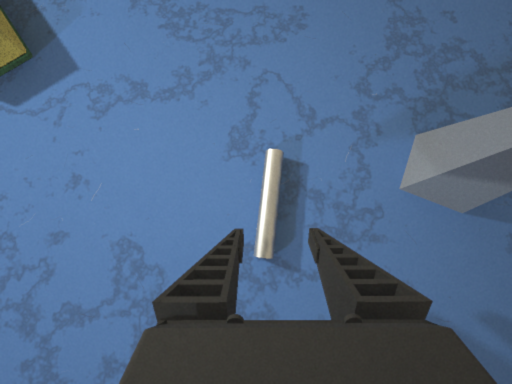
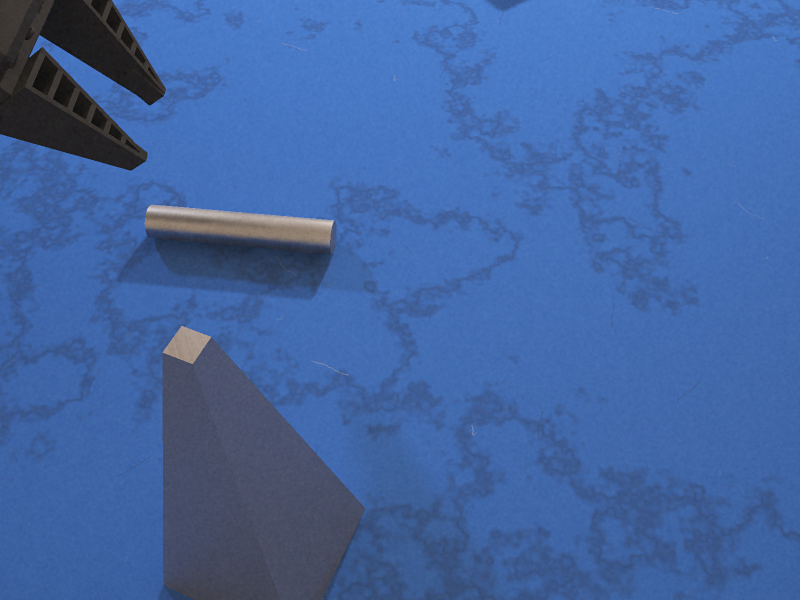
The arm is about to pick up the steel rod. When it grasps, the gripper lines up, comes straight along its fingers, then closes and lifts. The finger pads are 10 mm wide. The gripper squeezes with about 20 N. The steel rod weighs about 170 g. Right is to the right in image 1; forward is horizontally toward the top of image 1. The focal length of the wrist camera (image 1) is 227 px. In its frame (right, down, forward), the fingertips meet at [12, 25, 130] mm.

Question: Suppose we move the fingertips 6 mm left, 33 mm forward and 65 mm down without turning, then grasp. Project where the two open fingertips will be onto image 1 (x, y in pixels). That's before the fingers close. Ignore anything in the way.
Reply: [242, 197] and [283, 197]

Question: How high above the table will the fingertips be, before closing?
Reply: 10 mm

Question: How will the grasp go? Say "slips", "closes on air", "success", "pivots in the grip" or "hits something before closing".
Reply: success

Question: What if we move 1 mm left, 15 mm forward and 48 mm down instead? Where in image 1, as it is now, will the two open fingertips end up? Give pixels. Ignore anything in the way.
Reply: [247, 217] and [293, 217]

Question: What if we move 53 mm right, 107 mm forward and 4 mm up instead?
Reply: [327, 67] and [384, 66]

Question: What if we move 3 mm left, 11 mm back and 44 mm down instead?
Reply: [243, 251] and [292, 251]

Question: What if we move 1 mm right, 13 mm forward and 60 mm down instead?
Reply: [249, 220] and [293, 220]

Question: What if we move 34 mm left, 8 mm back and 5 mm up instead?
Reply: [180, 251] and [248, 250]

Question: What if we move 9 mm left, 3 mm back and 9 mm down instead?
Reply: [229, 241] and [290, 240]

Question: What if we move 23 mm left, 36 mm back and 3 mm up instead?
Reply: [199, 304] and [268, 304]
